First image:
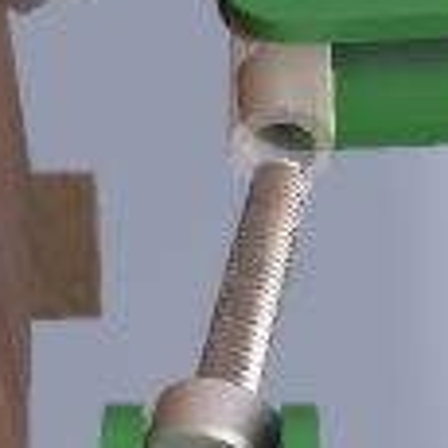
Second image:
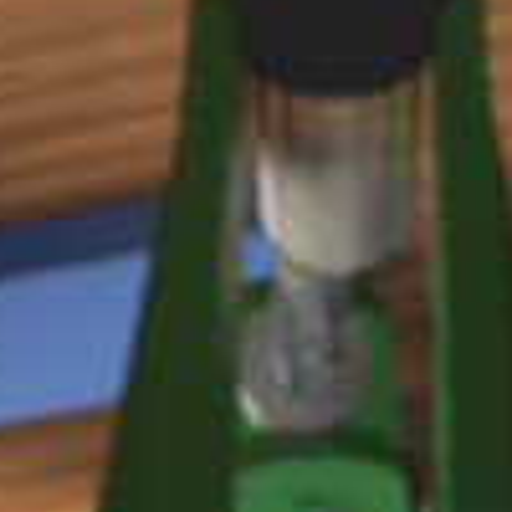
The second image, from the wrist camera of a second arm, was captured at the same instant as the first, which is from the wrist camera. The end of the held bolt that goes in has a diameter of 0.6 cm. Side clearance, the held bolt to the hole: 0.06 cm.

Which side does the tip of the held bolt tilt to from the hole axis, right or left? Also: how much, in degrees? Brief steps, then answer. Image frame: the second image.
Tip at [314, 246]
30 mm back along its center line: [305, 355]
If it were straight, that would be at [320, 418]
The difference has a component of 13.6 px left
At about 11.78 px/mm, that's 13.6 / 11.78 = 1.2 mm
Its tail end leans asin(1.2 / 30) = 2° that way, so its tip points right
Answer: right, 2 degrees

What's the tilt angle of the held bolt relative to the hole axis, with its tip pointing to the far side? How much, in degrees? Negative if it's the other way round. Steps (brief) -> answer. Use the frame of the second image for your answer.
Tip at [314, 246]
30 mm back along its center line: [305, 355]
If it were straight, that would be at [320, 418]
The difference has a component of 60.7 px to the far side
At about 10.92 px/mm, that's 60.7 / 10.92 = 5.6 mm
Its tail end leans asin(5.6 / 30) = 11° that way, so its tip points to the near side
Answer: -11
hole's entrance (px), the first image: [282, 149]
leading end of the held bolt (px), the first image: [282, 178]
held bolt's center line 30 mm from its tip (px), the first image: [223, 400]
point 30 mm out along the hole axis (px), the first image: [286, 369]
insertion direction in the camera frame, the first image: [0.00, -0.76, 0.65]
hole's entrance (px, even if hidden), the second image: [340, 202]
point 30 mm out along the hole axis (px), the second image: [343, 385]
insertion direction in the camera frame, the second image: [0.00, -0.61, -0.79]
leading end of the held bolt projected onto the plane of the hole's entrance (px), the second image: [312, 203]
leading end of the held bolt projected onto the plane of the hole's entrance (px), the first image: [281, 135]

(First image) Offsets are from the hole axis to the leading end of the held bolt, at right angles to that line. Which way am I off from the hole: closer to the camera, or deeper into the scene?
Closer to the camera.

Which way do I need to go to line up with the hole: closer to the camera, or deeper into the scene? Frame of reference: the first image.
Deeper into the scene.
